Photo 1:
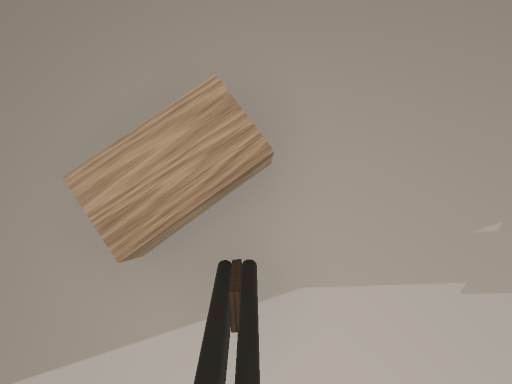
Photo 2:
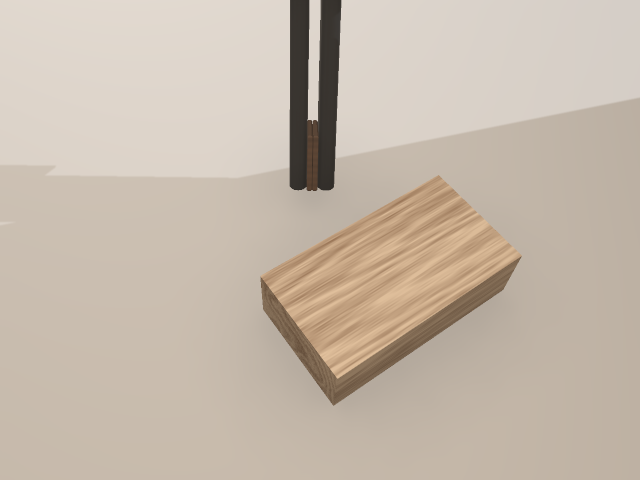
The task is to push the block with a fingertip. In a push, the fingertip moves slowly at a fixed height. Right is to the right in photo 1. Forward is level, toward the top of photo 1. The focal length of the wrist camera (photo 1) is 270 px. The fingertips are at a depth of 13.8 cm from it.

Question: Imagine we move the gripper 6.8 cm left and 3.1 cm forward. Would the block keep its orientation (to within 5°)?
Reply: No.

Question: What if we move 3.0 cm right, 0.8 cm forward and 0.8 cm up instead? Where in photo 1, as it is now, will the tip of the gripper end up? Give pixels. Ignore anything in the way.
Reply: [298, 262]

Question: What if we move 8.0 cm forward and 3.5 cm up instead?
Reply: [234, 94]

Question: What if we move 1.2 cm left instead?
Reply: [214, 276]
